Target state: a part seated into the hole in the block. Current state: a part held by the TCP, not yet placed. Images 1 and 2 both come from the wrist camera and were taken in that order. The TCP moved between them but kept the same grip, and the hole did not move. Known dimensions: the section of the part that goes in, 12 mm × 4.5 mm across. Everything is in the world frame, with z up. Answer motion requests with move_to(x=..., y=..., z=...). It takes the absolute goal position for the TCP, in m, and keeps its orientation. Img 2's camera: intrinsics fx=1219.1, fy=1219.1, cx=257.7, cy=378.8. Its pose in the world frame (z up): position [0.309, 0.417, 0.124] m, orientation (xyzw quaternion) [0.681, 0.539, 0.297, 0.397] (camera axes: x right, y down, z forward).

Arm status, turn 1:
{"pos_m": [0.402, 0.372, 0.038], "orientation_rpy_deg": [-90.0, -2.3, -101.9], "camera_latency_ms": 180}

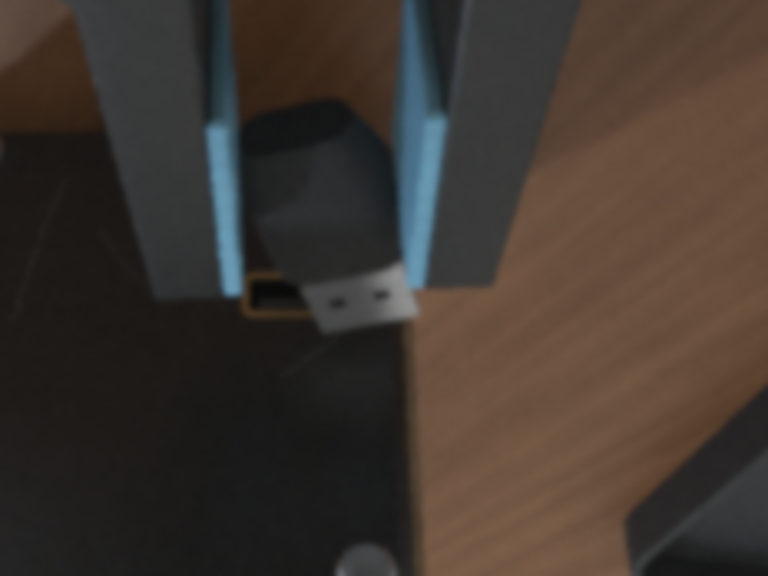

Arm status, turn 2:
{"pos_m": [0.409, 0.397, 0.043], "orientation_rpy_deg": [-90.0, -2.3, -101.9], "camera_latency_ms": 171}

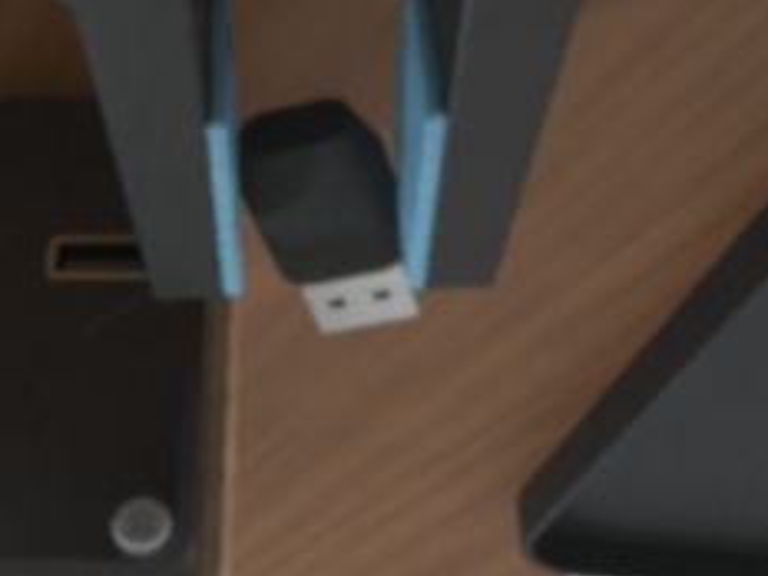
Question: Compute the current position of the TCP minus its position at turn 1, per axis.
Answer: [0.007, 0.025, 0.005]

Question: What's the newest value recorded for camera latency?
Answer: 171 ms
